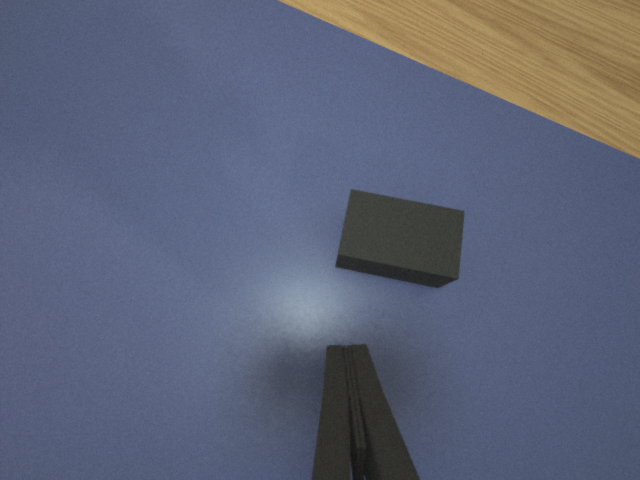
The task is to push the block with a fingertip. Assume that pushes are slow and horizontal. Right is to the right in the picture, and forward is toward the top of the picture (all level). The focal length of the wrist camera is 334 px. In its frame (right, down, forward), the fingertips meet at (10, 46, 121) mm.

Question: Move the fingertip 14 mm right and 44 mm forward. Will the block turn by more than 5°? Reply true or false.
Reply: true
